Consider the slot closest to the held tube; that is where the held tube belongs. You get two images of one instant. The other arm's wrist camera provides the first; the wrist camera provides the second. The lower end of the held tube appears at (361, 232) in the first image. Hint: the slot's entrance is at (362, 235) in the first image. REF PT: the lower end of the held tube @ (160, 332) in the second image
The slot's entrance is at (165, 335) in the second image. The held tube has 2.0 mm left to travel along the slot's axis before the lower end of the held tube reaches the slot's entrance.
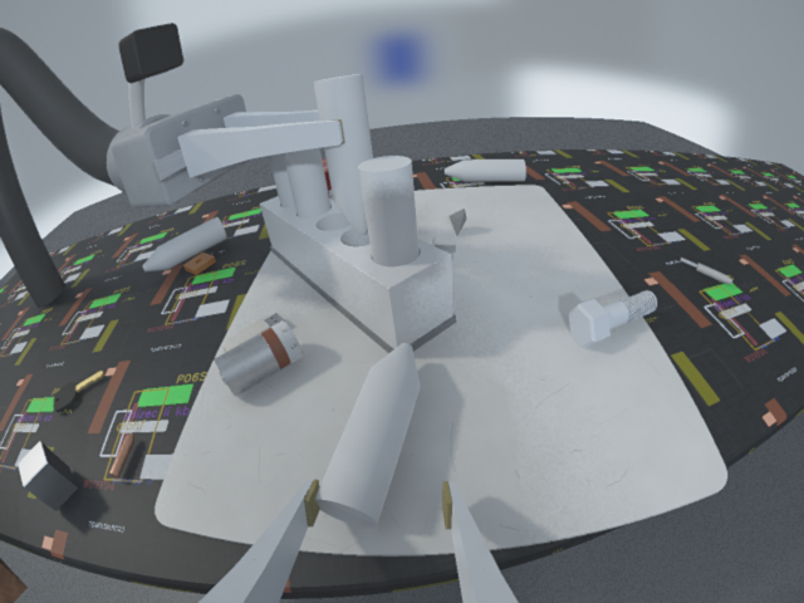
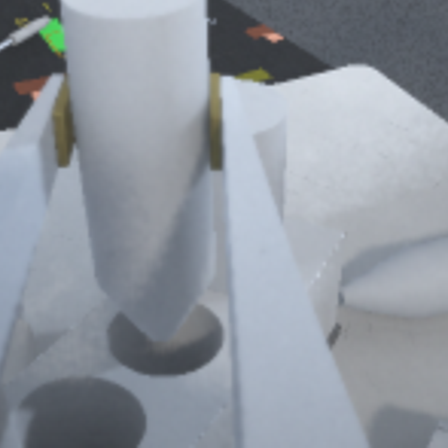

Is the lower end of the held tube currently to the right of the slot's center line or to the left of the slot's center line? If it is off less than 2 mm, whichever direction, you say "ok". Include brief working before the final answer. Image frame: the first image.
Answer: Bottom at (361, 232), slot at (362, 235)
Gap along the axis ≈ 2.0 mm
Pushed straight in, it lands at (362, 234)
Its miss has a component of 0.3 px left
Scale that way ≈ 1.52 px/mm
Offset = 0.3 / 1.52 = 0.2 mm
Answer: ok
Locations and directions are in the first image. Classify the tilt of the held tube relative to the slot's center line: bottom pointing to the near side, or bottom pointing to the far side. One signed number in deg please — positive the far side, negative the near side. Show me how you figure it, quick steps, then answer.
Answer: If it were straight, the held tube would be seen about 64° from end-on
It's seen about 65° from end-on
Its tail end leans 65 - 64 = 1° to the far side, so its bottom points to the near side
Answer: -1
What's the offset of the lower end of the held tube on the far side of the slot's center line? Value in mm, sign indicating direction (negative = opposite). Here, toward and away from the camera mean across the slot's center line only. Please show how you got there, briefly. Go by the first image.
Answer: The first image: bottom at (361, 232), slot at (362, 235)
The second image: bottom at (160, 332), slot at (165, 335)
Let g be the gap along the axis, d the offset away from the first image's camera, and s the offset to the right in the first image
s ≈ -0.2 mm
In the first image it looks 2.3 mm out along the axis: 0.89 g + 0.45 d = 2.3
In the second image it looks -1.0 mm across the axis (right is positive): -0.91 d - 0.42 s = -1.0
Solving: g = 2.0 mm, d = 1.2 mm
Answer: 1.2
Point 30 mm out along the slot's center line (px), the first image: (355, 193)
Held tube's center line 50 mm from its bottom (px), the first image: (349, 159)
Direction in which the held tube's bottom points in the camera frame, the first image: [0.09, 0.80, 0.60]
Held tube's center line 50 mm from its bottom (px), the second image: (147, 191)
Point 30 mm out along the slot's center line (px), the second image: (160, 257)
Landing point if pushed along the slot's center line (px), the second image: (161, 336)
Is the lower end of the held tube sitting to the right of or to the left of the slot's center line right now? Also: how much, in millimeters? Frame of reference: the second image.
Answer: Left, 1.0 mm
